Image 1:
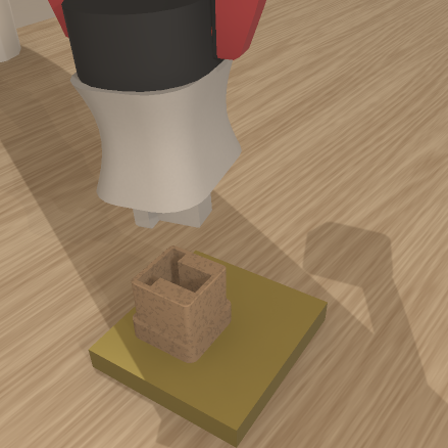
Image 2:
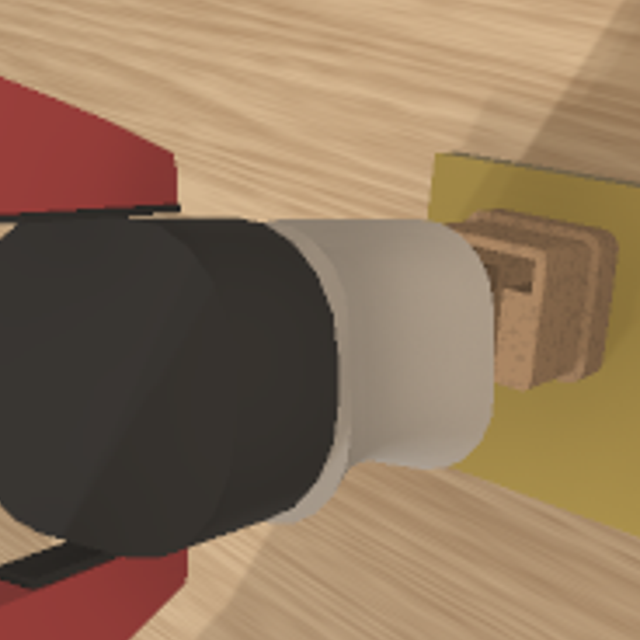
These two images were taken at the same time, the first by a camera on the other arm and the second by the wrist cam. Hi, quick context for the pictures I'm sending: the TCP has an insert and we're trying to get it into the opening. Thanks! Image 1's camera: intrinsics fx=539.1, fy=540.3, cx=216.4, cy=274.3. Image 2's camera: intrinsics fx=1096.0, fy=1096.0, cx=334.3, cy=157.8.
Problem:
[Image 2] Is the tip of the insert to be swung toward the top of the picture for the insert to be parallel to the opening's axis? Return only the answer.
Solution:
Yes
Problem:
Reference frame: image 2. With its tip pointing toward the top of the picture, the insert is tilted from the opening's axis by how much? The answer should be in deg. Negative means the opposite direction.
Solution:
-2
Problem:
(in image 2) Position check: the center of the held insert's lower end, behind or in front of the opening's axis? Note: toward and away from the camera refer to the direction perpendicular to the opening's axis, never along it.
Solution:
In front
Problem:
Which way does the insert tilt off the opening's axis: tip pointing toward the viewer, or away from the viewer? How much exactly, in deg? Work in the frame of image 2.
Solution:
Away, 1°
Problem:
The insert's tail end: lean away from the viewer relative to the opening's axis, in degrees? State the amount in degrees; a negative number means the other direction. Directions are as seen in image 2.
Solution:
-1
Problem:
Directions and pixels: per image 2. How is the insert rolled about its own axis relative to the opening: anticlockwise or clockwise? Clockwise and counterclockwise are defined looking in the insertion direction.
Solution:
Anticlockwise
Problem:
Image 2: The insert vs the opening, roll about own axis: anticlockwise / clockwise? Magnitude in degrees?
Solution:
Anticlockwise, 10°
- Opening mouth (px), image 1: [178, 273]
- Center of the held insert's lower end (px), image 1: [178, 215]
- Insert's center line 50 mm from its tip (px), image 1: [161, 82]
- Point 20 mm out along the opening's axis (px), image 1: [175, 233]
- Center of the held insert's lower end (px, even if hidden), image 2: [412, 326]
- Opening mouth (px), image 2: [474, 305]
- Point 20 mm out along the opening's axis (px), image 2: [421, 318]
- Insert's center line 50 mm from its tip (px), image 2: [225, 357]
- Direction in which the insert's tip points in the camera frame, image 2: [0.60, 0.03, 0.80]
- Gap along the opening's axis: 27.0 mm
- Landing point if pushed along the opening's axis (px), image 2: [485, 309]
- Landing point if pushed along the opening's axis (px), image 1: [182, 270]
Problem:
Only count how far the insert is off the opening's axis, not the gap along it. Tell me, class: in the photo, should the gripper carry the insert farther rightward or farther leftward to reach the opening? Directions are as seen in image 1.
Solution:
It should carry it farther leftward.
